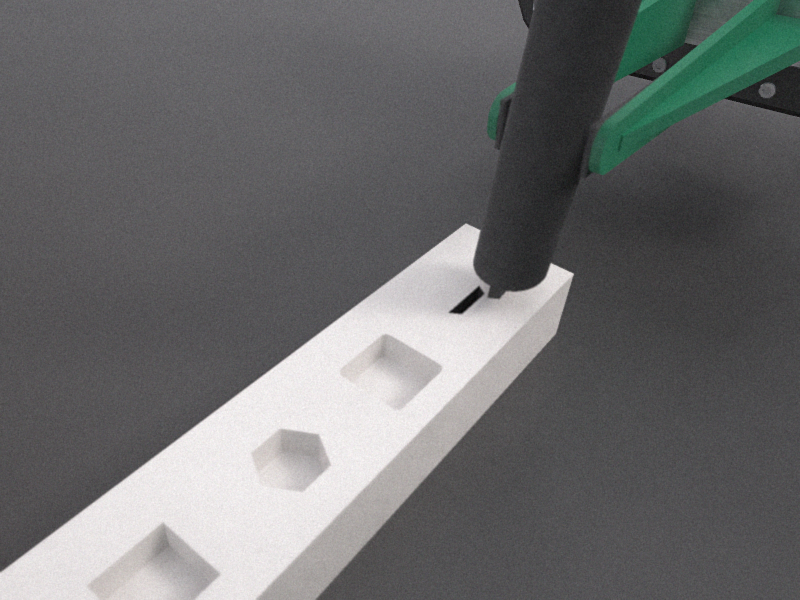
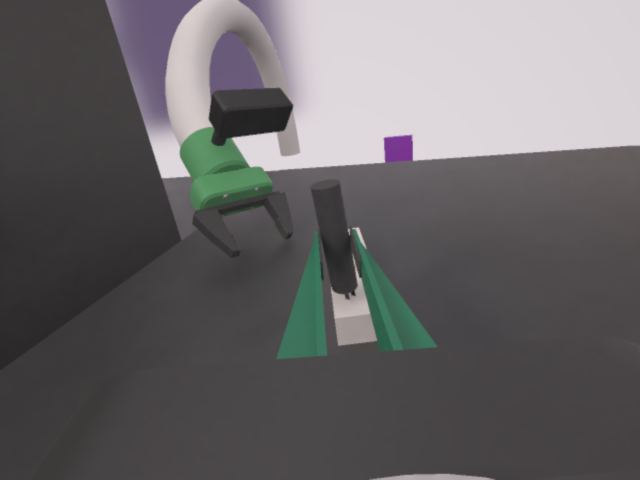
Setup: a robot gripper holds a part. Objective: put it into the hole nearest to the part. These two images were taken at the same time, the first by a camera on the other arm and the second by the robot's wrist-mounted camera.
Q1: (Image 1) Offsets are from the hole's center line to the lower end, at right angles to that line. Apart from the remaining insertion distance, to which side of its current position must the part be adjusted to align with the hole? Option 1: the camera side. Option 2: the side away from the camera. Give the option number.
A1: 1
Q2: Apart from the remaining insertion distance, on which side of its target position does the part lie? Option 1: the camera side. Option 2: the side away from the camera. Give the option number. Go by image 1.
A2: 2
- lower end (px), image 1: x=504, y=286
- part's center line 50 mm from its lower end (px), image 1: x=564, y=81
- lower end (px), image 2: x=346, y=295
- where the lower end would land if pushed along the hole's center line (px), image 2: x=346, y=298
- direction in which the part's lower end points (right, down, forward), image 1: [-0.11, 0.72, 0.69]
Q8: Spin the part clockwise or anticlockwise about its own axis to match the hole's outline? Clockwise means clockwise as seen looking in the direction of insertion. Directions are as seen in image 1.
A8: clockwise
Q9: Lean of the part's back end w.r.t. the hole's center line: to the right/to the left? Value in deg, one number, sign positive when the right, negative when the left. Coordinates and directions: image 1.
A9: 3.0
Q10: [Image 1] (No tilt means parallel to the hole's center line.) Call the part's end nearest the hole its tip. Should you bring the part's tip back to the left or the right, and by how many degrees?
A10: The right, 3.0°
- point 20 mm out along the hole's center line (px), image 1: x=481, y=228
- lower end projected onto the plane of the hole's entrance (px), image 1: x=502, y=294
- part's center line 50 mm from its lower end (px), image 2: x=332, y=220
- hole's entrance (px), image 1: x=468, y=301
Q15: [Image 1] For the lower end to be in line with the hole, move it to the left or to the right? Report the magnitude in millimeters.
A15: left, 7.2 mm
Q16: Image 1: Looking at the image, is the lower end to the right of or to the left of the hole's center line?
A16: right
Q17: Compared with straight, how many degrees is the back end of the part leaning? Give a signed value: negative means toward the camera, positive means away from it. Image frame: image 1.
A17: -2.6°
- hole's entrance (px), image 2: x=352, y=291
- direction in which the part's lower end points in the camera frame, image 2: [0.19, 0.90, 0.39]
